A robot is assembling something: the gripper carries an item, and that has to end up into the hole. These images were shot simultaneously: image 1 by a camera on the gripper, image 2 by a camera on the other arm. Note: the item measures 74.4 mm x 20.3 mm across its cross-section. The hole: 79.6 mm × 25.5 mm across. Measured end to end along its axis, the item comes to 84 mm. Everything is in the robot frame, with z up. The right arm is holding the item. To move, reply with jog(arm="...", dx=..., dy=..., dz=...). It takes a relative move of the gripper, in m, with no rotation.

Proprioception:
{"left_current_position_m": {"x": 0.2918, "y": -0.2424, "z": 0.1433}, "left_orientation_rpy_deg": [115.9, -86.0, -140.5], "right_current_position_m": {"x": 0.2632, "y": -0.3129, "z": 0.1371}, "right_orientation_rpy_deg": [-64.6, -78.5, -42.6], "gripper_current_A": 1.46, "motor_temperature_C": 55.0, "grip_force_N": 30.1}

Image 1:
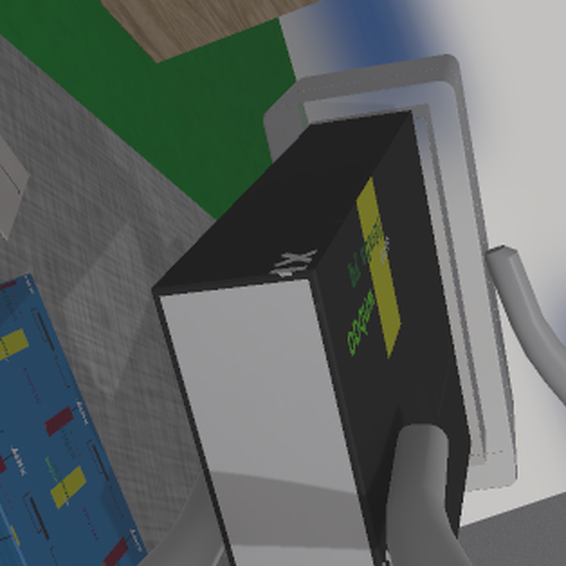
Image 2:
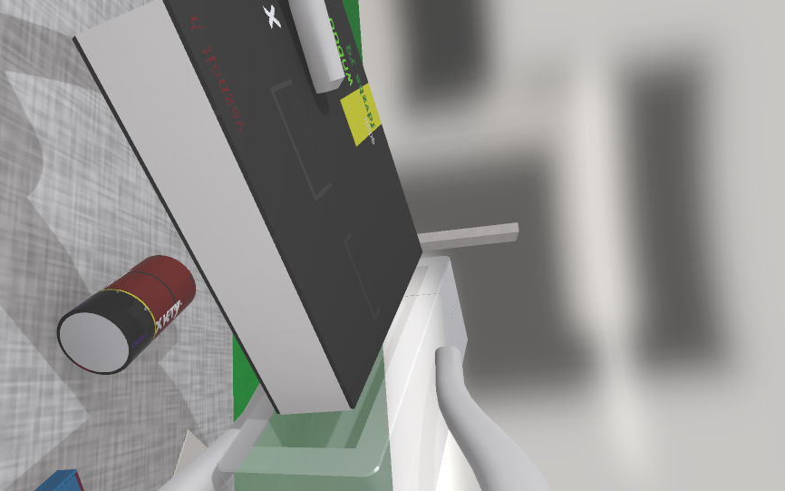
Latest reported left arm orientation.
[115.9, -86.0, -140.5]
